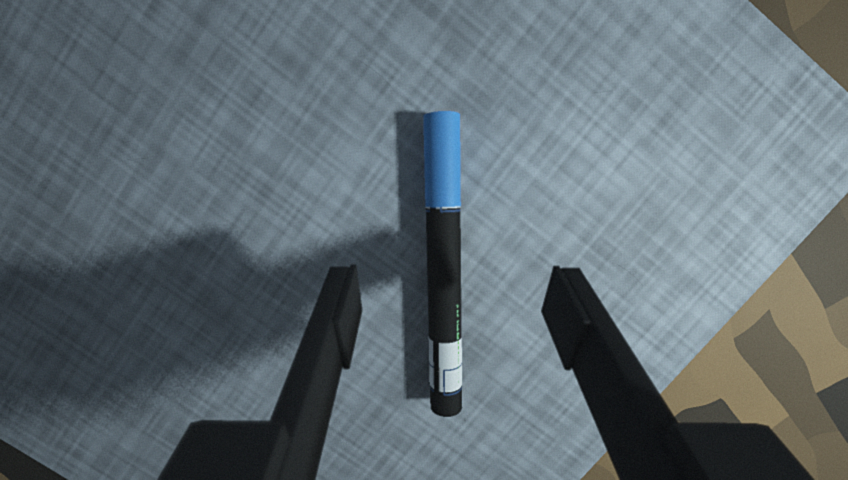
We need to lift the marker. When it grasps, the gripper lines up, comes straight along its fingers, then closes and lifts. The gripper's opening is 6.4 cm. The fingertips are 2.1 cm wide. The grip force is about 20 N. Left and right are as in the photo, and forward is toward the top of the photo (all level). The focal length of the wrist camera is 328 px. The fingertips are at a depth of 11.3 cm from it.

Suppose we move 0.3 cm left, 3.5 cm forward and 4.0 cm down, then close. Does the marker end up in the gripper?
Yes.

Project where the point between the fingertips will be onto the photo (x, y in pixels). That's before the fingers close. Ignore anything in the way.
[440, 186]
